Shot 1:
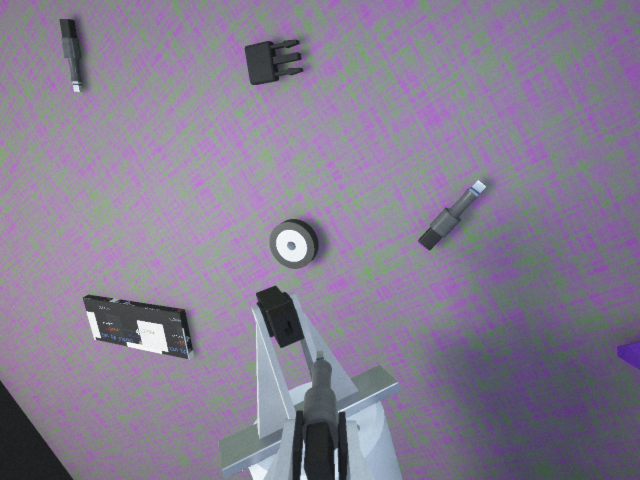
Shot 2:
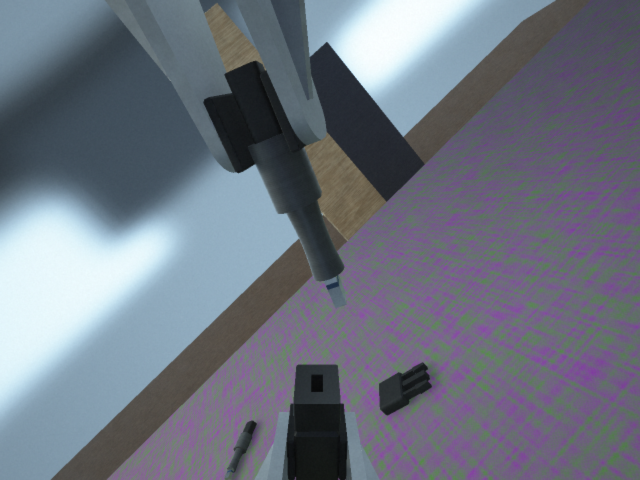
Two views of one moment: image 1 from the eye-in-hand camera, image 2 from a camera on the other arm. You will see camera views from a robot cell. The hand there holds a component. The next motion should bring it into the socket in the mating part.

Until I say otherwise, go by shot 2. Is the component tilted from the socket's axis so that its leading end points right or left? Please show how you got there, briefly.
Leading end at [340, 300]
50 mm back along its center line: [257, 100]
If it were straight, that would be at [345, 82]
The difference has a component of 88.8 px left
At about 4.85 px/mm, that's 88.8 / 4.85 = 18.3 mm
Its rear end leans asin(18.3 / 50) = 21° that way, so its leading end points right
Answer: right
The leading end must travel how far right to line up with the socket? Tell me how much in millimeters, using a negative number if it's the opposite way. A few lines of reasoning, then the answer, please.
Leading end at [340, 300], socket at [317, 382]
Gap along the axis ≈ 28.1 mm
Pushed straight in, it lands at [338, 391]
Its miss has a component of 21.7 px right
Scale that way ≈ 3.61 px/mm
Offset = 21.7 / 3.61 = 6.0 mm
Answer: -6.0
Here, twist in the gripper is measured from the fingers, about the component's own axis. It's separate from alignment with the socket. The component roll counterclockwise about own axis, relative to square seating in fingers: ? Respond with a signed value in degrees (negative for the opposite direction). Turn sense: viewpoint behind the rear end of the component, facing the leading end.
14
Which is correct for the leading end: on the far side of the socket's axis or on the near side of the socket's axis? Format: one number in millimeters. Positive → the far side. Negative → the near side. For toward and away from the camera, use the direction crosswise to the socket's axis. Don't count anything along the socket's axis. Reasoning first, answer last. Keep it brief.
Shot 2: leading end at [340, 300], socket at [317, 382]
Shot 1: leading end at [322, 357], socket at [288, 328]
Let g be the gap along the axis, d the offset away from shot 2's camera, and s the offset to the right in shot 2
s ≈ 6.0 mm
In shot 2 it looks 19.2 mm out along the axis: 0.77 g + 0.64 d - 0.02 s = 19.2
In shot 1 it looks 17.5 mm out along the axis: 0.46 g - 0.85 d + 0.26 s = 17.5
Solving: g = 28.1 mm, d = -3.6 mm
Answer: -3.6
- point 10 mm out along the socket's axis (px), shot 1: [294, 337]
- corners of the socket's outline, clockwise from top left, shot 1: [282, 323], [289, 320], [293, 333], [286, 336]
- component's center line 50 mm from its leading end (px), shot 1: [320, 457]
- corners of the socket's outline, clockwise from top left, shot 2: [311, 374], [322, 374], [323, 391], [310, 391]
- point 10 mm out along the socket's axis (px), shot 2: [317, 352]
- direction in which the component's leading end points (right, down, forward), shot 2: [0.36, 0.88, 0.31]
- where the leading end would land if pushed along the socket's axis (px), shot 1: [301, 330]
